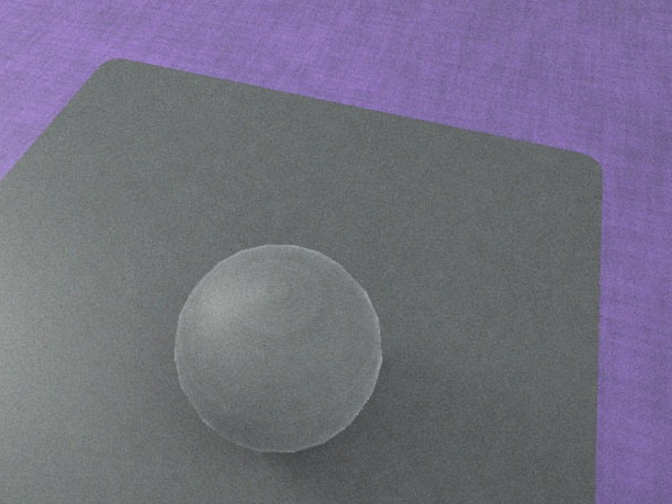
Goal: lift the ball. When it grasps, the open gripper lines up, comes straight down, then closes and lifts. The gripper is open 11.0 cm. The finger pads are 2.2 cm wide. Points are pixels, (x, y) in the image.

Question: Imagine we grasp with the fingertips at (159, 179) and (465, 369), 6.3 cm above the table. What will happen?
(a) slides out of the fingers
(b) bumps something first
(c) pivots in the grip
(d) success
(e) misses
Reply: a
